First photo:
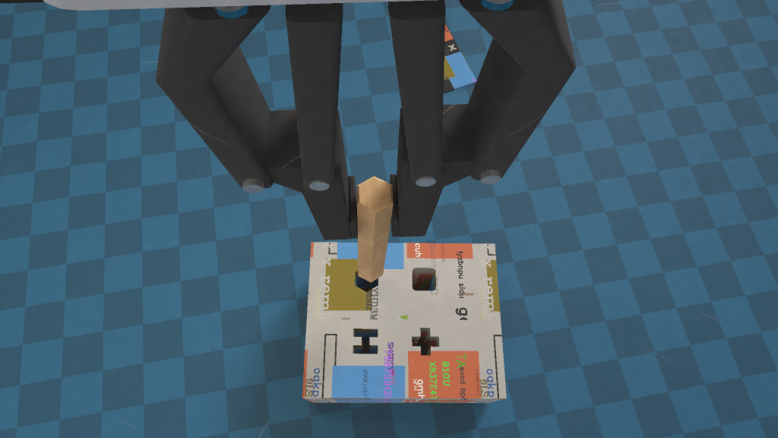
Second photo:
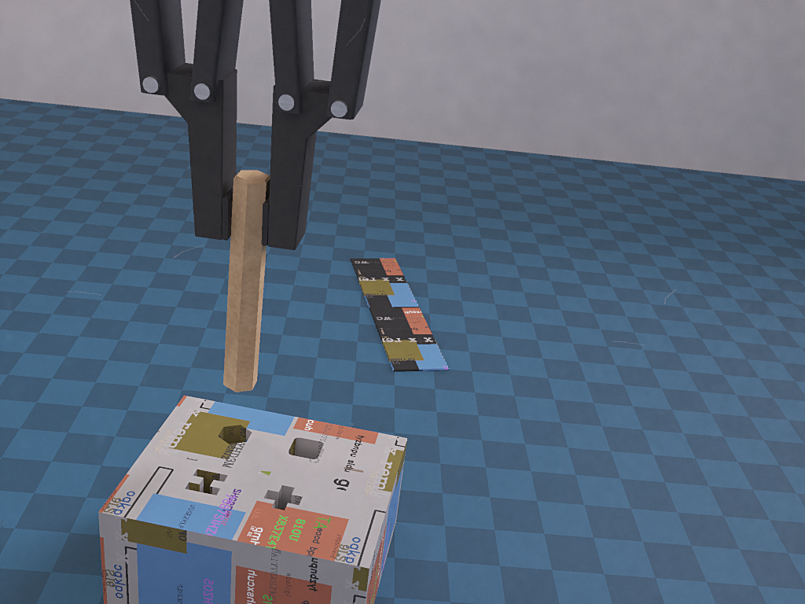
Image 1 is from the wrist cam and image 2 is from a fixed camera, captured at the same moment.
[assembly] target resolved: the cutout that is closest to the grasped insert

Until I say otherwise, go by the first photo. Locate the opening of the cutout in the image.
(366, 278)
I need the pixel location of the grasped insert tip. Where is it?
(370, 269)
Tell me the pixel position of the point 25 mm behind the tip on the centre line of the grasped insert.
(371, 250)
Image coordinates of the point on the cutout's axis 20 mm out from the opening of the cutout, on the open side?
(365, 266)
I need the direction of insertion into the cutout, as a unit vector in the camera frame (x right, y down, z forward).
[-0.02, 0.37, 0.93]
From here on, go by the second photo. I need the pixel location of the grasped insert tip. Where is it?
(240, 384)
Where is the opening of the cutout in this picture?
(235, 434)
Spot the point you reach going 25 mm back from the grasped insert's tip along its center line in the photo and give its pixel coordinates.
(243, 320)
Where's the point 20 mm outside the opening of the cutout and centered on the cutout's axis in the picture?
(236, 387)
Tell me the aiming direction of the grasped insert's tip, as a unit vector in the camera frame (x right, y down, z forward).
[-0.13, 0.88, 0.46]
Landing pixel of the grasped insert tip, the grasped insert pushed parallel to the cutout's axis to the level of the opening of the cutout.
(238, 438)
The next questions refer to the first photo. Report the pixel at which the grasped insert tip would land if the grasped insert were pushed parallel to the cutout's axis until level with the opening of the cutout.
(370, 283)
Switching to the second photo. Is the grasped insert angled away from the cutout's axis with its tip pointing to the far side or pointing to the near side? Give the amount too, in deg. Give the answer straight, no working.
0.6° to the far side
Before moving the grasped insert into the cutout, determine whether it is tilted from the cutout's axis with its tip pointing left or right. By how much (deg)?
1.4° left
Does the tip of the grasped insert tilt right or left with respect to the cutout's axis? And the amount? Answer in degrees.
1.4° left
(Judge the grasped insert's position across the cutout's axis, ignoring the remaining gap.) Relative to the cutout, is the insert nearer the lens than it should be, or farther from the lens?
Nearer
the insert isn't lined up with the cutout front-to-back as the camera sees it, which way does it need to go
back, away from the camera
